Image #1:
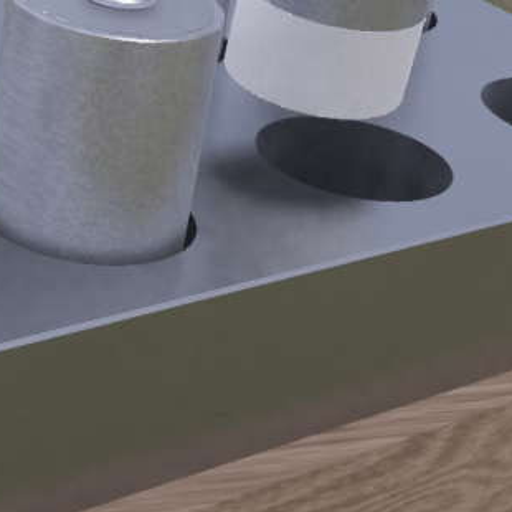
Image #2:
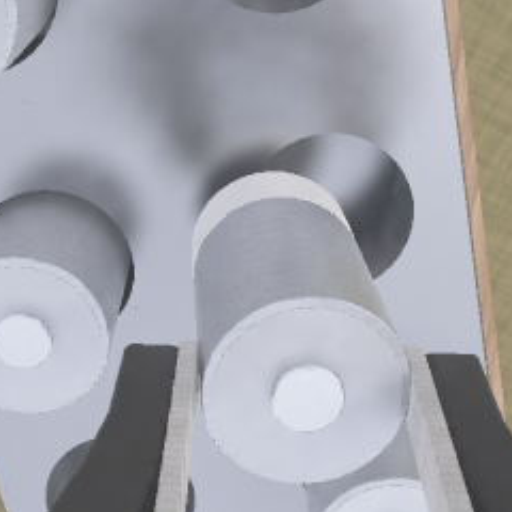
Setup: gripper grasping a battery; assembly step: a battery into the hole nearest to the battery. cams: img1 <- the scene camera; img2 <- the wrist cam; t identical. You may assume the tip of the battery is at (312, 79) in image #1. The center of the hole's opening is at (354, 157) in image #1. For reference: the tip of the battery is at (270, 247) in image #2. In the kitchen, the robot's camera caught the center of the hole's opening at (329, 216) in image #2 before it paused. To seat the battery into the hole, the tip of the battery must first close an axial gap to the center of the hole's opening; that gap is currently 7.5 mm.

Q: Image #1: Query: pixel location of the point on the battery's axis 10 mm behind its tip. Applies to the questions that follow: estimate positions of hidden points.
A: (329, 11)
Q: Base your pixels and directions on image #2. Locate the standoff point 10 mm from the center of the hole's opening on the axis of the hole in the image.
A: (334, 237)
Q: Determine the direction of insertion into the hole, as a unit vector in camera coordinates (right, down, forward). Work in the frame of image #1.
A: [-0.14, 0.79, 0.60]
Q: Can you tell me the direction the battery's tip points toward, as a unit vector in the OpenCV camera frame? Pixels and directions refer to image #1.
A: [-0.17, 0.75, 0.64]
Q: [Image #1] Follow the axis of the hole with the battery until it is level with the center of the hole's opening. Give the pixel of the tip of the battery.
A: (301, 129)
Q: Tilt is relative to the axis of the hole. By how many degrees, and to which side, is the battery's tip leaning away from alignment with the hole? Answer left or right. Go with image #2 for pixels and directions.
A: 3 degrees, left
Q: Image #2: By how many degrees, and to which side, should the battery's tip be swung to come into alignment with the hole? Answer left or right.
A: 3 degrees, right
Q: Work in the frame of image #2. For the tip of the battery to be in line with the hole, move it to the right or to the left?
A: right
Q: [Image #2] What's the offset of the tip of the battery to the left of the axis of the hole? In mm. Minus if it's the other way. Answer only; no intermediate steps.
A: 10
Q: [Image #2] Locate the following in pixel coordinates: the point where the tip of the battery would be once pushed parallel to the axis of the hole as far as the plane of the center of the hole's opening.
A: (269, 231)
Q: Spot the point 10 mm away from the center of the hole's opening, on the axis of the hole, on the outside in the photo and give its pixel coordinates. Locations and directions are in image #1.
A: (370, 89)
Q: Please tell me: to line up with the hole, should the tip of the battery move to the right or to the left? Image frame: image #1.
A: right
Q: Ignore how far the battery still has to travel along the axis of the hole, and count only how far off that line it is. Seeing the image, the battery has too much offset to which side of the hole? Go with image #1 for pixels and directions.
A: The left
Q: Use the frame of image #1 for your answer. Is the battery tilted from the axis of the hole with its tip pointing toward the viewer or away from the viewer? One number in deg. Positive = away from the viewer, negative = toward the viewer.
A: 3
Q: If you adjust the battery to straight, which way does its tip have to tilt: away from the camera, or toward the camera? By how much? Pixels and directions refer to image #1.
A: Toward the camera, 3 degrees
